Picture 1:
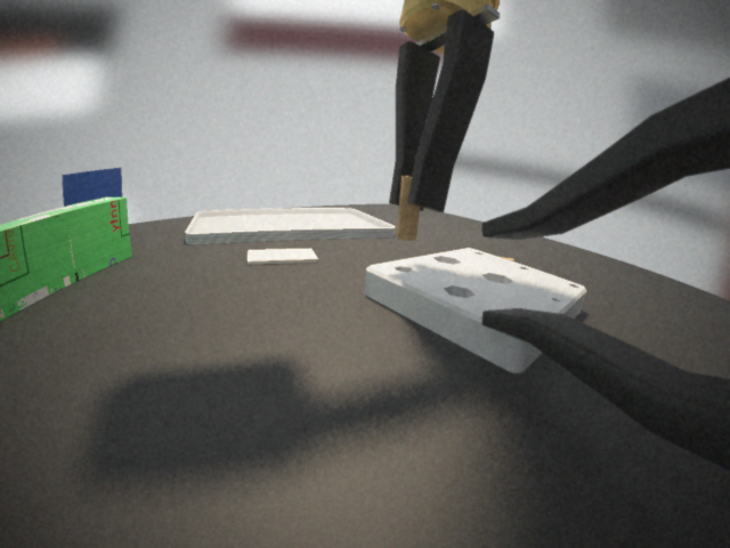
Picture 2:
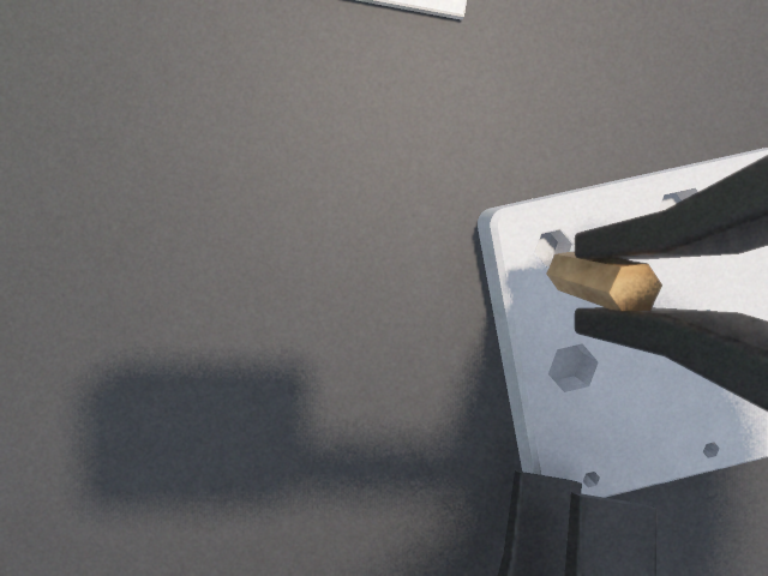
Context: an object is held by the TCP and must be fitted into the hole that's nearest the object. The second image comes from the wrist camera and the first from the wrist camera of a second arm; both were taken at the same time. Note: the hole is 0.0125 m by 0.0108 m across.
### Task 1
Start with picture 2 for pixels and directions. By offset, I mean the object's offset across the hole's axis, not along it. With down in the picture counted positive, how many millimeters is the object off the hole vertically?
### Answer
6 mm

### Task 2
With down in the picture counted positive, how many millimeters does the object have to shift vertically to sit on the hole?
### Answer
-6 mm

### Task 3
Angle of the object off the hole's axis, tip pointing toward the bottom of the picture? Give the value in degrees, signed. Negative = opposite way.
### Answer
0

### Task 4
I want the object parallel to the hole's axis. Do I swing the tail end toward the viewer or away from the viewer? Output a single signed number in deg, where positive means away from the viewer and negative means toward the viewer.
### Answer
0

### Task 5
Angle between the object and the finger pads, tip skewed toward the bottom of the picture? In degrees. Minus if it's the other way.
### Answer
-8

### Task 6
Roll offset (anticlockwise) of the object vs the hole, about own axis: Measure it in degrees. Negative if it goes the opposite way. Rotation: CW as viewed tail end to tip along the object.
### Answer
-5

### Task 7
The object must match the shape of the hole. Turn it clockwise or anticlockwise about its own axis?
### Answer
anticlockwise

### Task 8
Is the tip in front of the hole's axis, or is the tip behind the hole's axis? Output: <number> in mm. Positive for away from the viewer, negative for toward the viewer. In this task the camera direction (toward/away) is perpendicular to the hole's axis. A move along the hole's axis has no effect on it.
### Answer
-3

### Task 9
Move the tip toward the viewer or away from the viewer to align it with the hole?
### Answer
away

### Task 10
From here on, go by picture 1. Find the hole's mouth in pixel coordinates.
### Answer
(403, 268)

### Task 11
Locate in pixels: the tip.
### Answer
(405, 238)

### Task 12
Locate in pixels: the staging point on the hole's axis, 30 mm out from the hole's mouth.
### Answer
(409, 219)

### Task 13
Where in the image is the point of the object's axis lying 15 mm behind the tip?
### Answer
(408, 212)

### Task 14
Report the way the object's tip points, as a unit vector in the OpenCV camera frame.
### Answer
[-0.08, 0.94, 0.33]

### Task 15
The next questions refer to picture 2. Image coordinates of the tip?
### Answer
(566, 270)

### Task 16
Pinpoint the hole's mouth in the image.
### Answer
(554, 248)

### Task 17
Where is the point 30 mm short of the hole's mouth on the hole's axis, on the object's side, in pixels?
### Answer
(601, 256)

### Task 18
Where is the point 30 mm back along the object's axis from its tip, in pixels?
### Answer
(625, 286)

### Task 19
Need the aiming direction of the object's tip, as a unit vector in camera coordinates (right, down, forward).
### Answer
[-0.08, -0.14, 0.99]

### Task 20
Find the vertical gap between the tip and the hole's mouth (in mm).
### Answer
20 mm

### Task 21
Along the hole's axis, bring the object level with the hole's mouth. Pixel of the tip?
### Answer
(539, 263)

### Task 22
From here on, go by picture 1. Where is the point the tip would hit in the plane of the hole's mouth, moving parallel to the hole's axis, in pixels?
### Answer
(402, 272)

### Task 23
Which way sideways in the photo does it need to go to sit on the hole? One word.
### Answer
right

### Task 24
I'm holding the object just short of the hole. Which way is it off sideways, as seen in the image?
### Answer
Left.
